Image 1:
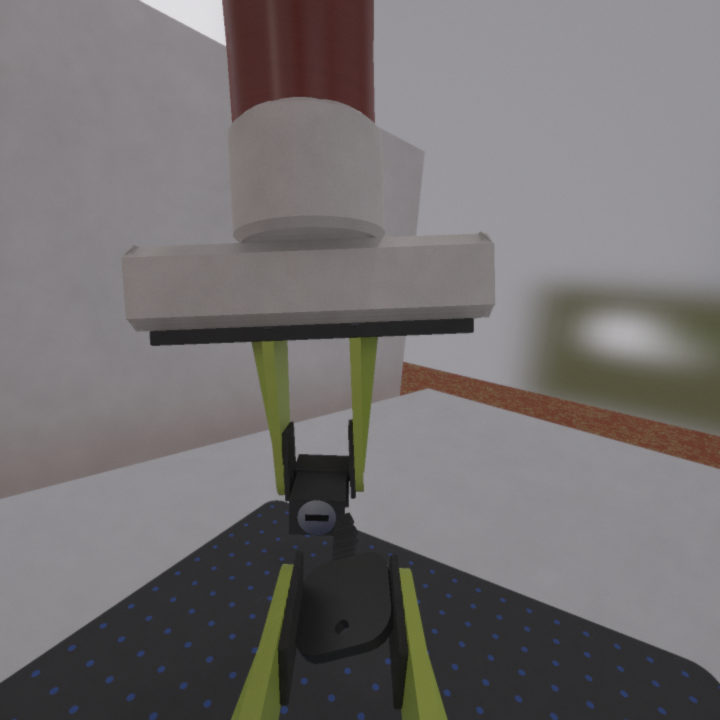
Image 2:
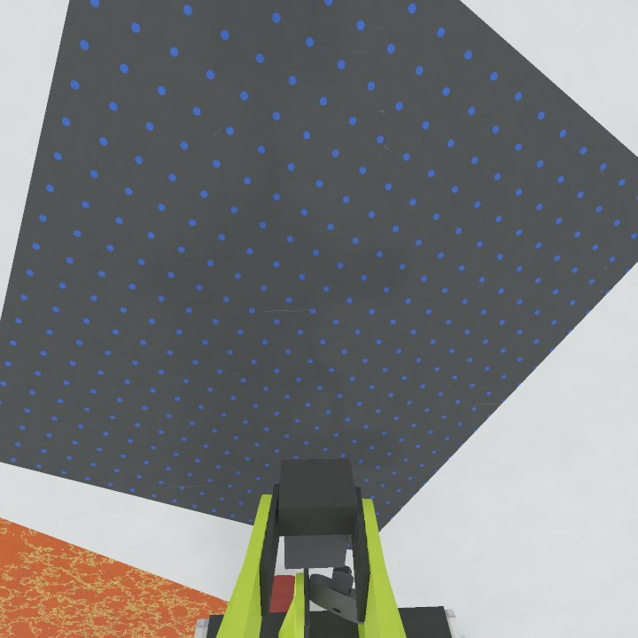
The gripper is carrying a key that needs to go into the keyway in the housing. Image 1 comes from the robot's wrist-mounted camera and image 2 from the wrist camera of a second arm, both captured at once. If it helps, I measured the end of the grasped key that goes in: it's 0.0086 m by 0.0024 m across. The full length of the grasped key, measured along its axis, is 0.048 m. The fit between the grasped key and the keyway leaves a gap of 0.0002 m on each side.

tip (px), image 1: x=347, y=515
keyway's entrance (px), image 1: x=316, y=517
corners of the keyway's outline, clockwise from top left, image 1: x=305, y=514, x=328, y=514, x=328, y=521, x=304, y=520
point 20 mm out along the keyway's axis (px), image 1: x=311, y=553
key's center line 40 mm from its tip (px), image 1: x=344, y=622
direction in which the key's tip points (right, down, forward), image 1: [0.00, -0.35, 0.94]
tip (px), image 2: x=345, y=569
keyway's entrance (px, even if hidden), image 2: x=313, y=546
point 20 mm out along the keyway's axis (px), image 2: x=312, y=575
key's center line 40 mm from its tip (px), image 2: x=338, y=603
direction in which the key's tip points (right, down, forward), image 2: [0.03, -0.80, -0.60]
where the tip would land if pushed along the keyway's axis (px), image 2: x=346, y=560
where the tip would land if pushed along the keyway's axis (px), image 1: x=347, y=506
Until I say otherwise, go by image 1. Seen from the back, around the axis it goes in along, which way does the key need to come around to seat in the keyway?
Clockwise
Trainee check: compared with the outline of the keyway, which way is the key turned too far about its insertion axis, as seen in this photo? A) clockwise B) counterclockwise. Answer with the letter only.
B
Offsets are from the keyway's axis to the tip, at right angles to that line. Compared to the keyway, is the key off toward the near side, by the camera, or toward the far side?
Toward the near side, 6 mm.
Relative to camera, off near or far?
Near
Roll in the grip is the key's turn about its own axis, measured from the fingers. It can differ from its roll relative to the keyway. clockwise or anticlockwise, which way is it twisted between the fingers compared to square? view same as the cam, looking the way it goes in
anticlockwise
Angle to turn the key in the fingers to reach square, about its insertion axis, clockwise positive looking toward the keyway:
+22°
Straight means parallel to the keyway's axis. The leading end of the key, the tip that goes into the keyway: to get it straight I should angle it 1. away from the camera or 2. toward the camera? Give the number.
1
